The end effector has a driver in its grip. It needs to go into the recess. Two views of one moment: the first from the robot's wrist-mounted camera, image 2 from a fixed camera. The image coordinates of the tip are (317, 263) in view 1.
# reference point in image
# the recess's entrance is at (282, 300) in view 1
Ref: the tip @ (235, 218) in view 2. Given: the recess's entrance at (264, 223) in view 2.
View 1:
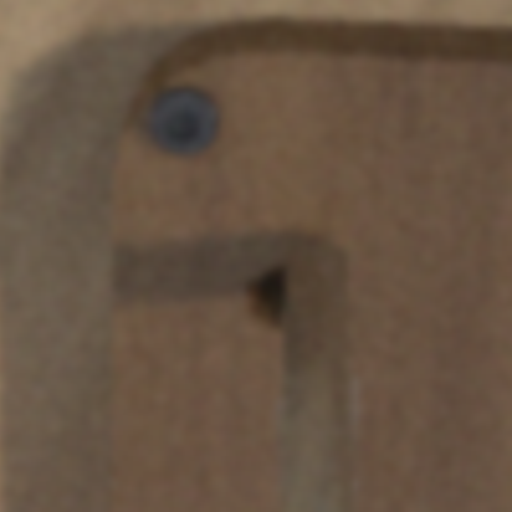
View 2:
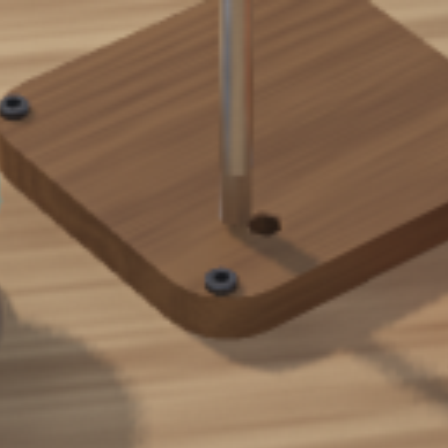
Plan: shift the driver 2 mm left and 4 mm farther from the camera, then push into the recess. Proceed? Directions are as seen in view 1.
No. Tilt the driver's rear end 2° left, pivoting on its tip. Then make that move, and guide it straight in.
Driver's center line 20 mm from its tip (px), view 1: (317, 374)
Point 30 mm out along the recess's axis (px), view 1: (261, 477)
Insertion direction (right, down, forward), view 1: [0.04, -0.46, 0.89]
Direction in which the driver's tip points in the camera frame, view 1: [0.00, -0.46, 0.89]
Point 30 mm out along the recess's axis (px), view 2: (272, 64)
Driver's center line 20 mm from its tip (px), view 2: (236, 111)
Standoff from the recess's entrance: 1 mm
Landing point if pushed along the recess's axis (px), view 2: (235, 224)
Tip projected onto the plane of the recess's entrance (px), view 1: (318, 257)
